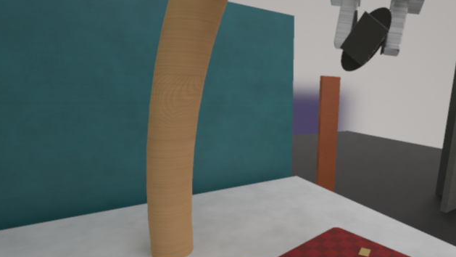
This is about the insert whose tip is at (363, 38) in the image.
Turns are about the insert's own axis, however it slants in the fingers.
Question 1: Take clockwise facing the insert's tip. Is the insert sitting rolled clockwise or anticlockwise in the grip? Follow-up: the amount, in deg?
Clockwise, 29 deg
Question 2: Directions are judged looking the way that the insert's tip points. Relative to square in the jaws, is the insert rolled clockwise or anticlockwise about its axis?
Anticlockwise
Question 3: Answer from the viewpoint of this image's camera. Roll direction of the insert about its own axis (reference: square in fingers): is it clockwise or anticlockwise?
Clockwise
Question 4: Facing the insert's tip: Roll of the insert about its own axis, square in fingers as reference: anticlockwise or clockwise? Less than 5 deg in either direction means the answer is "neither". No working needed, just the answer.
Clockwise
